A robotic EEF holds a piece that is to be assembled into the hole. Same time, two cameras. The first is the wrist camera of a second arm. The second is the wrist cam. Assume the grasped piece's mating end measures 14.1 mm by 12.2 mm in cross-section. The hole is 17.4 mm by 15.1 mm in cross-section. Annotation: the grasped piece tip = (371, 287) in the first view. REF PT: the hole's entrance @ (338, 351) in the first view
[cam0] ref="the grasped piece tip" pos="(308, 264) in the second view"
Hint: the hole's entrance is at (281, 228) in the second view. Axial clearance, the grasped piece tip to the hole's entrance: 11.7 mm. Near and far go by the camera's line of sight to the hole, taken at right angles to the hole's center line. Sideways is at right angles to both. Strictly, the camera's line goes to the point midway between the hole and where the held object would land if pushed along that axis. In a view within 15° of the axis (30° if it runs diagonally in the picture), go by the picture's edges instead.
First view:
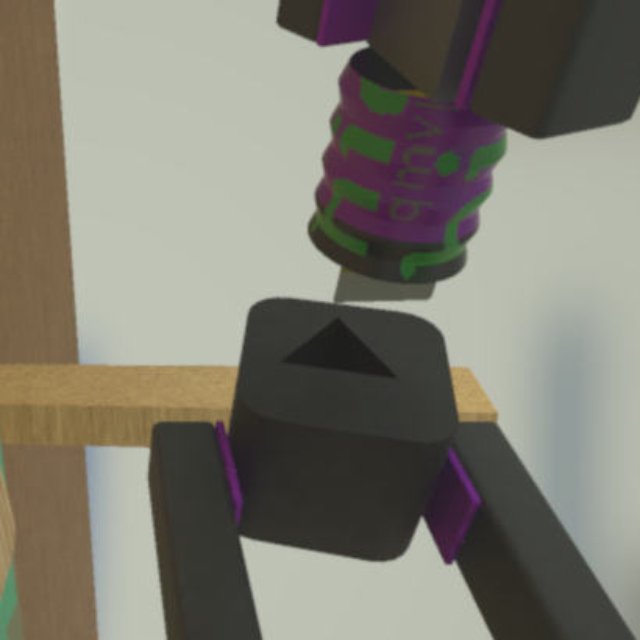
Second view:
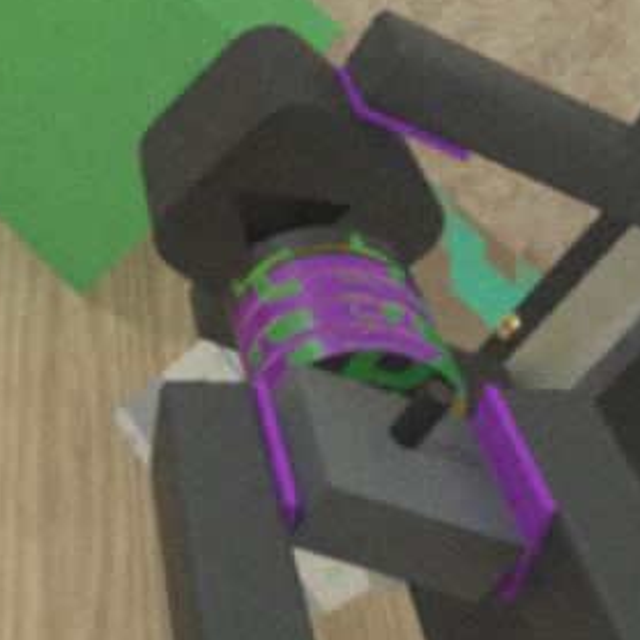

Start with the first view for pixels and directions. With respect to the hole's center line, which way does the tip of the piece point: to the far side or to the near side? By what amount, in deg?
0°
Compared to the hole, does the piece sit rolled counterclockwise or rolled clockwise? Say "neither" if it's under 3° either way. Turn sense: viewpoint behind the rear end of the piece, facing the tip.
Counterclockwise
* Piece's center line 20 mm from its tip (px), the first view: (409, 153)
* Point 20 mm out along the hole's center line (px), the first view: (369, 234)
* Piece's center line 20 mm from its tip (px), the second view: (342, 360)
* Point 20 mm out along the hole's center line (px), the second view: (309, 314)
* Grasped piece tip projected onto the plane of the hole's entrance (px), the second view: (292, 216)
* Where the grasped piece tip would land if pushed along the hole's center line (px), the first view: (353, 352)
